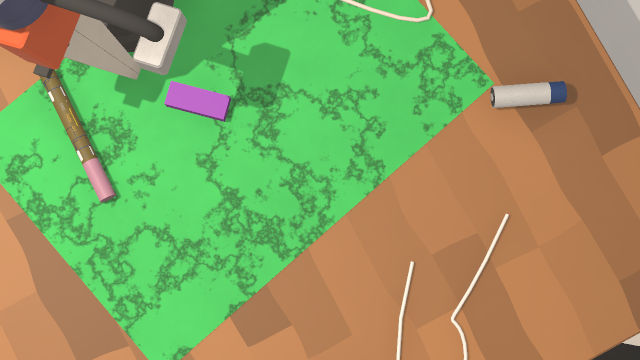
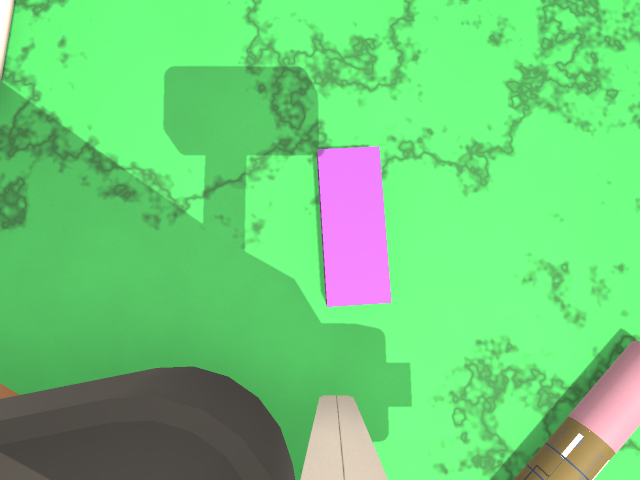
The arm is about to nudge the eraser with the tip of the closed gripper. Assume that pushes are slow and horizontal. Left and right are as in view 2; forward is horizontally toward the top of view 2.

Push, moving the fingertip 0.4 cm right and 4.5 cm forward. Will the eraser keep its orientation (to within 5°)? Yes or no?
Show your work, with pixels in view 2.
The push goes from [335, 402] to [346, 280].
In view 2, it goes mostly up.
The center of mass is at [351, 226].
The push's line passes through the center of mass.
Pushing up, through the center of mass, slides it with almost no turn.
Answer: Yes

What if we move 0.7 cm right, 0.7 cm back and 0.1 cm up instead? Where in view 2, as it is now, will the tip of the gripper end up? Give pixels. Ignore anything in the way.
[354, 422]
